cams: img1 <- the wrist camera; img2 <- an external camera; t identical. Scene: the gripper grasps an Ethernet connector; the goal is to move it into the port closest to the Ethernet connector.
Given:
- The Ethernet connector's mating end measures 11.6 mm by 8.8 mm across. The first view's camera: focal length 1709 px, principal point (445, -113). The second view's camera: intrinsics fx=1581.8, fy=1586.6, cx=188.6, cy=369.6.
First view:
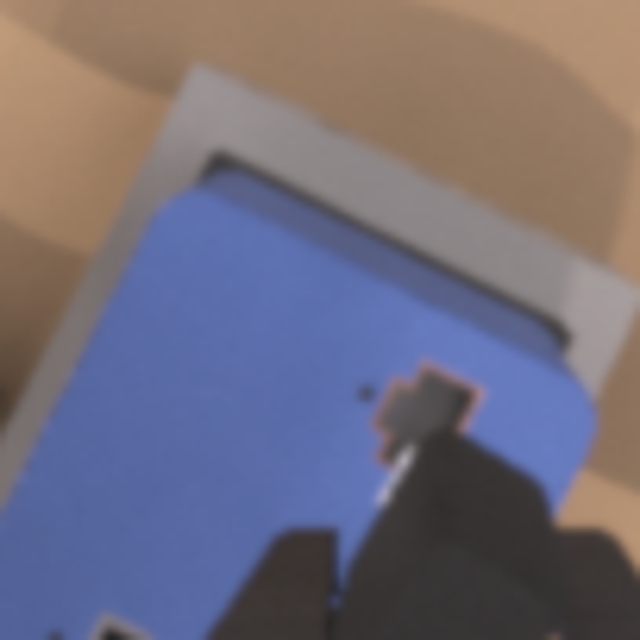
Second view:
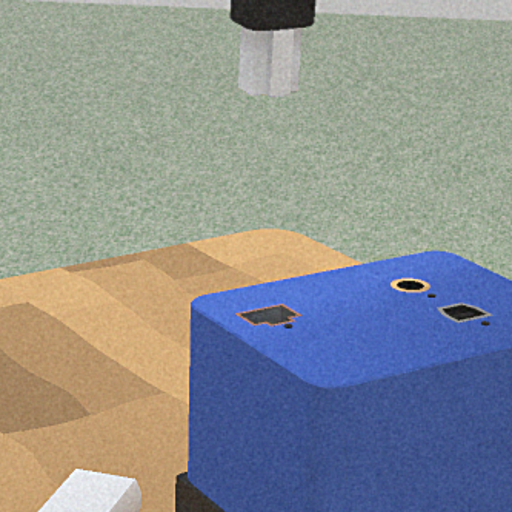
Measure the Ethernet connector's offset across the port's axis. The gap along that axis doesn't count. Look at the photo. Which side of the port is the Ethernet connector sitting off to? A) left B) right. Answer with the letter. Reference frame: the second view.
A
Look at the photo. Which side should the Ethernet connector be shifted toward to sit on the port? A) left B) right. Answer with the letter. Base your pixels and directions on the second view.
B
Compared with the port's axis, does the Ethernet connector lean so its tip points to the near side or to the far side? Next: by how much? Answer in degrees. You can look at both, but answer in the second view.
2.2 degrees to the far side
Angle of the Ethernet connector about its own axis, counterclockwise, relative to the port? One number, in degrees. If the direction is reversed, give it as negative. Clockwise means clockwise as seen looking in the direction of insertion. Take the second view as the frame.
-4.4
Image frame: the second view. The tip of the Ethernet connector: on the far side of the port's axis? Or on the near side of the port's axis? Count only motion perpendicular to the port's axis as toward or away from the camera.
Near side
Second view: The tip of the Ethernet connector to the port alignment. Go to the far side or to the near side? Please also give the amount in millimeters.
3.3 mm to the far side
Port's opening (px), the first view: (429, 425)
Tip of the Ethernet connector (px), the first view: (447, 501)
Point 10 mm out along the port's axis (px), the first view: (431, 442)
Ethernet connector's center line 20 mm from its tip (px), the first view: (447, 556)
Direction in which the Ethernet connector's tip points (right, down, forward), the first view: [0.00, 0.14, 0.99]
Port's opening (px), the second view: (268, 314)
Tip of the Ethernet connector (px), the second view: (268, 90)
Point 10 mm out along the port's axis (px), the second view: (269, 275)
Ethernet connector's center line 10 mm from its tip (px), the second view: (270, 45)
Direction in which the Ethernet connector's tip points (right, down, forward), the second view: [-0.03, 0.90, 0.44]
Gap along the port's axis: 55.0 mm
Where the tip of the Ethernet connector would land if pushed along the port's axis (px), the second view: (259, 319)
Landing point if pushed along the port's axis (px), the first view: (429, 393)
